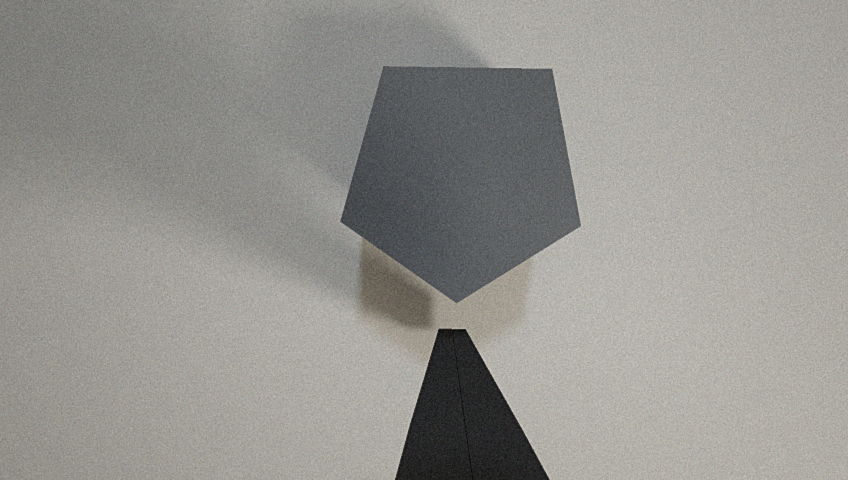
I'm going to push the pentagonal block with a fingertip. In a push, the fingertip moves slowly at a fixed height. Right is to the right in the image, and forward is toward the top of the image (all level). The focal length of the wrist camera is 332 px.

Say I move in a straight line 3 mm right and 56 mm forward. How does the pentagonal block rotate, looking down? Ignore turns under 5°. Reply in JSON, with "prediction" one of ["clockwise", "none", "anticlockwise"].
{"prediction": "none"}
